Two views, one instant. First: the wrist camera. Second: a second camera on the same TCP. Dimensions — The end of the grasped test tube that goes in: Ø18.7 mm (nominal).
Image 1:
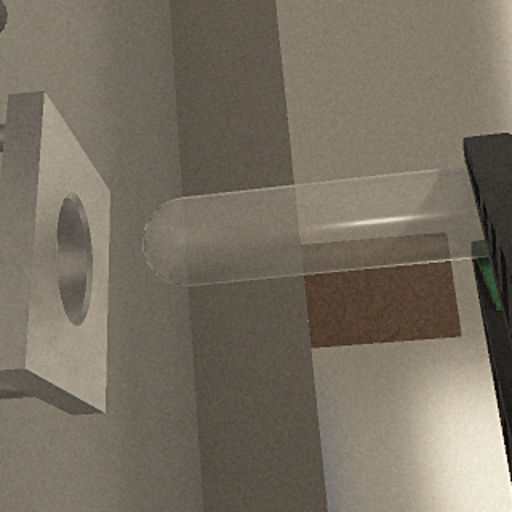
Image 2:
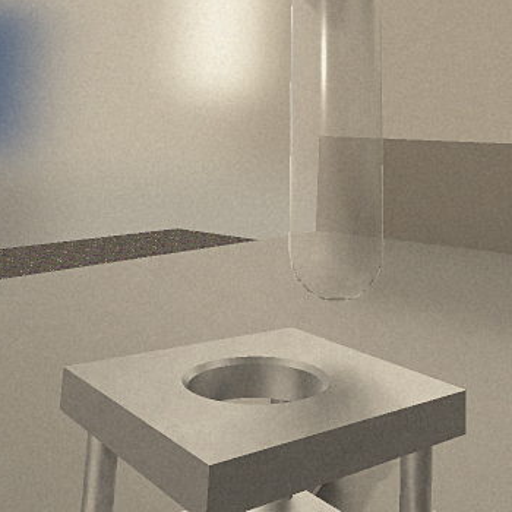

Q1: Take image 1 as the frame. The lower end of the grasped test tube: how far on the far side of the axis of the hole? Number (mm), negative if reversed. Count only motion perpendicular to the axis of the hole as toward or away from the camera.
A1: 26.9

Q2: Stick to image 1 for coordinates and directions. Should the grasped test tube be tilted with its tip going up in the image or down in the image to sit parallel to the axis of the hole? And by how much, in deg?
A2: 0.9 degrees up

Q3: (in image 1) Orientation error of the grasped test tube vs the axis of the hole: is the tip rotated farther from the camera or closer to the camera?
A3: farther

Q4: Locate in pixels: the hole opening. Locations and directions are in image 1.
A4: [75, 257]

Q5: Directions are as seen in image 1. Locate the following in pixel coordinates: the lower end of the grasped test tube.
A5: [144, 245]

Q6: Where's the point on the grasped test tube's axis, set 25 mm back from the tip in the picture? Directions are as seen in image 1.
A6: [259, 233]

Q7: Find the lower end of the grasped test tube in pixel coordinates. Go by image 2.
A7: [336, 299]

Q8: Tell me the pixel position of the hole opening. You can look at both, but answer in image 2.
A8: [256, 378]

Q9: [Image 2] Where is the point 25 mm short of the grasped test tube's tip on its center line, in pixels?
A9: [336, 168]

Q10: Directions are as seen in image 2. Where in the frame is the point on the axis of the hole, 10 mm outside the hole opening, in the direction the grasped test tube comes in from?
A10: [260, 312]

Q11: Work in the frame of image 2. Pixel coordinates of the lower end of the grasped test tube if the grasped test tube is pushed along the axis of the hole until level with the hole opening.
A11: [335, 341]

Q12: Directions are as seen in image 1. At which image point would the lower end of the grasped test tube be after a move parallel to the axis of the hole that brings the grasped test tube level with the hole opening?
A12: [109, 248]
